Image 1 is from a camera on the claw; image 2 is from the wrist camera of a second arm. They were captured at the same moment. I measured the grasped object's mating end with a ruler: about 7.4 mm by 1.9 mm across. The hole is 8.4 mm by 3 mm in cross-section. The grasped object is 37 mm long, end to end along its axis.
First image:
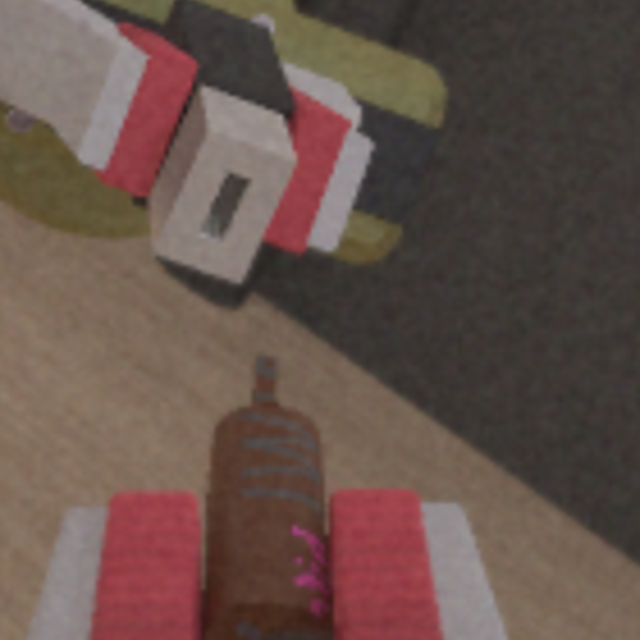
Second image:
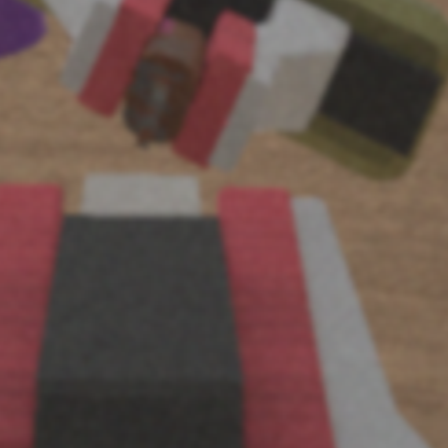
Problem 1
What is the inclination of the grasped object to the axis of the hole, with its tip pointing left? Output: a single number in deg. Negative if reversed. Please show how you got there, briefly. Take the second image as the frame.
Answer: Tip at (149, 123)
30 mm back along its center line: (169, 70)
If it were straight, that would be at (148, 65)
The difference has a component of 20.7 px right
At about 6.11 px/mm, that's 20.7 / 6.11 = 3.4 mm
Its tail end leans asin(3.4 / 30) = 7° that way, so its tip points left
Answer: 7

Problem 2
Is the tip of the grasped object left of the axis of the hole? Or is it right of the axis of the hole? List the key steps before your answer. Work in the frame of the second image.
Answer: Tip at (149, 123), hole at (140, 259)
Gap along the axis ≈ 40.5 mm
Pushed straight in, it lands at (150, 245)
Its miss has a component of 10.0 px right
Scale that way ≈ 9.46 px/mm
Offset = 10.0 / 9.46 = 1.1 mm
Answer: Right

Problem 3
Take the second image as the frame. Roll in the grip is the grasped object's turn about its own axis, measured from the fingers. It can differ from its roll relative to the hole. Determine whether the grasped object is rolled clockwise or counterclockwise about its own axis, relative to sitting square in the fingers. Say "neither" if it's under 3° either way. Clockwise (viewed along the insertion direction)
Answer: Clockwise

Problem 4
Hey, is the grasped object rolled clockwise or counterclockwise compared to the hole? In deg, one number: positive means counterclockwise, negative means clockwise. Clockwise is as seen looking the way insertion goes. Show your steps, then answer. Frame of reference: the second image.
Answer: Across its tip, its midline runs from (142, 121) to (155, 126)
Matched to the hole, that would run from (142, 123) to (156, 124)
So it's rolled about 19° counterclockwise
Answer: 19

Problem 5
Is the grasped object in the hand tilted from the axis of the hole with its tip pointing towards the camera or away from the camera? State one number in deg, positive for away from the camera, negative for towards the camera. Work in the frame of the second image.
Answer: -1

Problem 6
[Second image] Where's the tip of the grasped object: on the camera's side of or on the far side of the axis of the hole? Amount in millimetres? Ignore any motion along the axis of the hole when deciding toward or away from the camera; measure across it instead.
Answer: 1.4 mm to the camera's side

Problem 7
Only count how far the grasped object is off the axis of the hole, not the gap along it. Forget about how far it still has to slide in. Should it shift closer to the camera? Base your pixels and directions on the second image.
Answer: No
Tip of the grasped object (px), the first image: (262, 389)
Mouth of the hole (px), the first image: (225, 207)
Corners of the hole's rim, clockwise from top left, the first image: (227, 173), (250, 181), (222, 241), (200, 233)
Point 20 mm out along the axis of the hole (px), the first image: (242, 293)
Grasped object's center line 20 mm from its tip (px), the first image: (264, 527)
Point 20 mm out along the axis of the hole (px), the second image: (141, 189)
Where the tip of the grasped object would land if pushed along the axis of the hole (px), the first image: (222, 194)

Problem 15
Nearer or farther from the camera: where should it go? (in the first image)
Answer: farther

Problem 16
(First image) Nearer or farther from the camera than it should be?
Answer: nearer
